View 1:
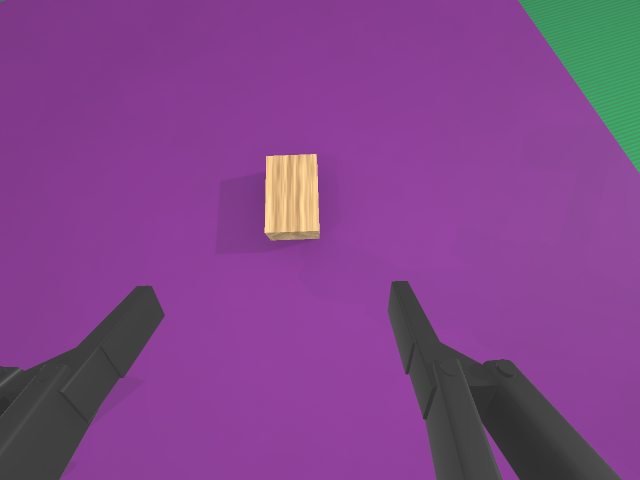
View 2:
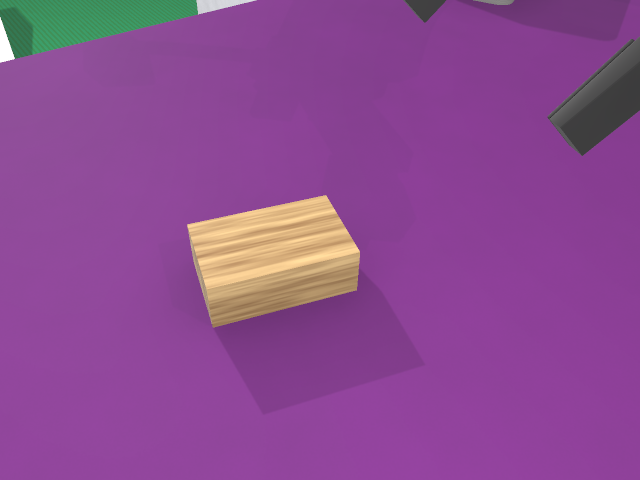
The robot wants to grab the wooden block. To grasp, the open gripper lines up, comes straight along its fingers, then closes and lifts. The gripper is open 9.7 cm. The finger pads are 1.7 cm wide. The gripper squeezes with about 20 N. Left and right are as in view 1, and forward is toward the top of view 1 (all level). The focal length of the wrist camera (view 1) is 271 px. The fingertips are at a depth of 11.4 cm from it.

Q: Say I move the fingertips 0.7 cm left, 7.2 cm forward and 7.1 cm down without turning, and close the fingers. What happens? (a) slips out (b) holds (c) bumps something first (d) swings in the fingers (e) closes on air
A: b

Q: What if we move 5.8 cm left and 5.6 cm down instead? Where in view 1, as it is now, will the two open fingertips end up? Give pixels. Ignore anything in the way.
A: (121, 303) and (275, 301)

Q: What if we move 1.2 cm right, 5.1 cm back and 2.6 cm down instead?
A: (202, 413) and (410, 411)
